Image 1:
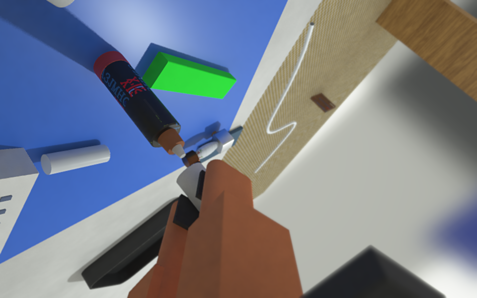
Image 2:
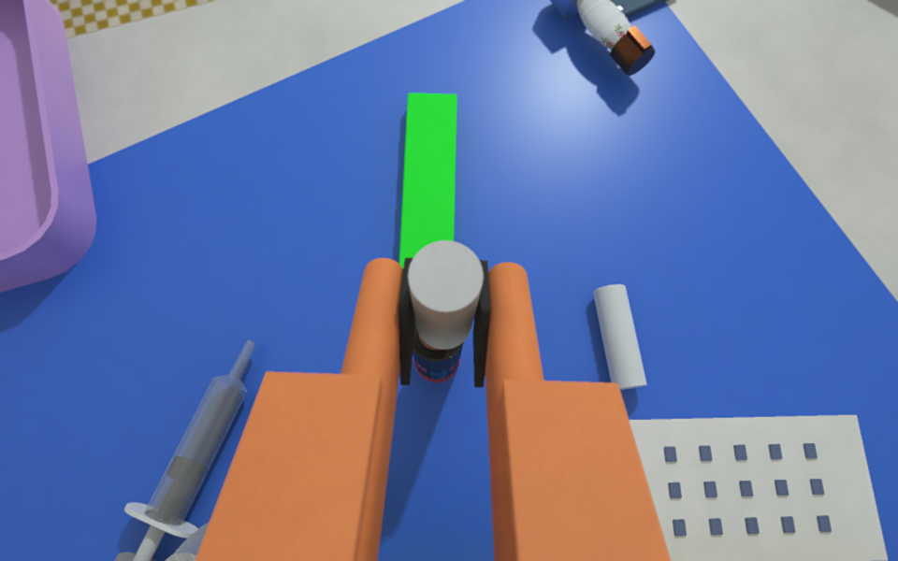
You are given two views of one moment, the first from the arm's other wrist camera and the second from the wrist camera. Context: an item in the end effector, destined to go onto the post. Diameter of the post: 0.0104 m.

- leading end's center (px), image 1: (188, 172)
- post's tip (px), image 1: (182, 156)
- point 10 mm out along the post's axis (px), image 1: (195, 171)
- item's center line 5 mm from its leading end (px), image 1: (195, 180)
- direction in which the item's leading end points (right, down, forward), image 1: [-0.64, -0.72, 0.27]
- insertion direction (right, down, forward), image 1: [-0.64, -0.72, 0.28]
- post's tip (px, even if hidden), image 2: (435, 322)
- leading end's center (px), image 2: (444, 322)
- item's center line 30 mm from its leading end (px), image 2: (445, 289)
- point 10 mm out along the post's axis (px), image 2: (435, 314)
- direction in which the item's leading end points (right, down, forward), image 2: [-0.02, 0.29, 0.96]
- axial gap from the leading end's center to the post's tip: 8.4 mm
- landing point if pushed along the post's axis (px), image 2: (443, 328)
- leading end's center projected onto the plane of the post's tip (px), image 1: (178, 159)
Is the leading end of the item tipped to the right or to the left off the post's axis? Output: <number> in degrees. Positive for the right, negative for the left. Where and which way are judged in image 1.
0
